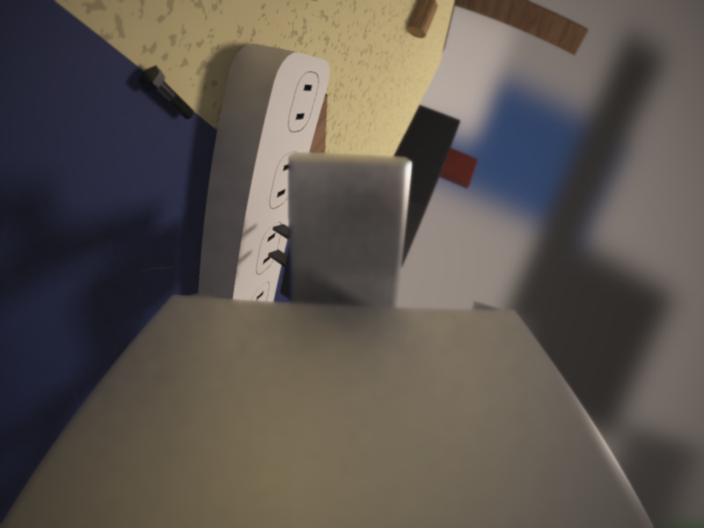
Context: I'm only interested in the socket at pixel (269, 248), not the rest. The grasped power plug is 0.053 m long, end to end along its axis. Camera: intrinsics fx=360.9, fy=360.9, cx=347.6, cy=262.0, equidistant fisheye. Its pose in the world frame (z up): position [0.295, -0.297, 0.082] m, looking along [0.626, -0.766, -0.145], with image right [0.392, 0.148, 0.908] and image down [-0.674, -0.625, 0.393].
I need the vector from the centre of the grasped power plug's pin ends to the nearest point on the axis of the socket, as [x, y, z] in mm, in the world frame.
[7.9, -18.5, 0.0]
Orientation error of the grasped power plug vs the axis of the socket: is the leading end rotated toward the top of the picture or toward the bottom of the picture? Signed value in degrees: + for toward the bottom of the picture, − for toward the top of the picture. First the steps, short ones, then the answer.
Leading end at [274, 239]
10 mm back along its center line: [291, 250]
If it were straight, that would be at [295, 248]
The difference has a component of 3.1 px toward the bottom of the picture
At about 2.39 px/mm, that's 3.1 / 2.39 = 1.3 mm
Its tail end leans asin(1.3 / 10) = 7° that way, so its leading end points toward the top of the picture
Final answer: -7
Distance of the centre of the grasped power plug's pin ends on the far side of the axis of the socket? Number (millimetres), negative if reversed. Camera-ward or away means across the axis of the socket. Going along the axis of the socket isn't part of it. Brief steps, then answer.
Leading end at [274, 239], socket at [269, 248]
Gap along the axis ≈ 8.1 mm
Pushed straight in, it lands at [259, 232]
Its miss has a component of 15.6 px to the near side
Scale that way ≈ 0.8 px/mm
Offset = 15.6 / 0.8 = 19.5 mm
Final answer: -19.5
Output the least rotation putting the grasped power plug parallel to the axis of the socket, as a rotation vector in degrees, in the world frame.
[8, 16, 0]
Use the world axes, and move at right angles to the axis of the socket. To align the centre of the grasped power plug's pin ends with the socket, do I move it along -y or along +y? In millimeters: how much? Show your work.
Move toward the bottom of the picture ≈ 4.9 mm, along [-0.80, -0.60, 0.00]
Move to the far side ≈ 19.6 mm, along [0.60, -0.80, 0.00]
y: 4.9 × -0.6 + 19.6 × -0.8 = -18.6 mm
Final answer: 18.6 mm -y
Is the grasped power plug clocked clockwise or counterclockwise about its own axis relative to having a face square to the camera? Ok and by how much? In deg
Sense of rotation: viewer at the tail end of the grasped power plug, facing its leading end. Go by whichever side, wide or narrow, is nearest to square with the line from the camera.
35° counterclockwise
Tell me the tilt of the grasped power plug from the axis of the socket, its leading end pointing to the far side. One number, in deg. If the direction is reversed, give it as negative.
16
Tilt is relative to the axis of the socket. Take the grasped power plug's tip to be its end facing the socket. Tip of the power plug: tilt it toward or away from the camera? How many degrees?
Toward, 16°
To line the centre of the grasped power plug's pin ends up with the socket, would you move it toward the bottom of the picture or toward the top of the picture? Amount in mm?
4.9 mm down
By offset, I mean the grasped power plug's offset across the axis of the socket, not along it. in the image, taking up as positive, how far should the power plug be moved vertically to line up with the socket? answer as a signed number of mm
-4.9 mm
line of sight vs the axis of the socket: 69°
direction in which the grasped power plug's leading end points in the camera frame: [-0.78, -0.47, 0.41]
